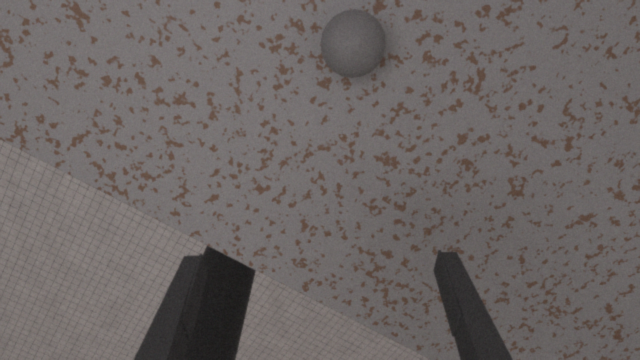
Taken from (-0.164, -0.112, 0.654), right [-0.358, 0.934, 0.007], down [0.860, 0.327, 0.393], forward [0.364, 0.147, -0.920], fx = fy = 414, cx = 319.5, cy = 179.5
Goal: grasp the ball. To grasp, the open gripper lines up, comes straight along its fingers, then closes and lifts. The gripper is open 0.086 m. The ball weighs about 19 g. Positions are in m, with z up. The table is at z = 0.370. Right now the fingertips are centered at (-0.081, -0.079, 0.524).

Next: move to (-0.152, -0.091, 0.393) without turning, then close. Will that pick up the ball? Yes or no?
Yes
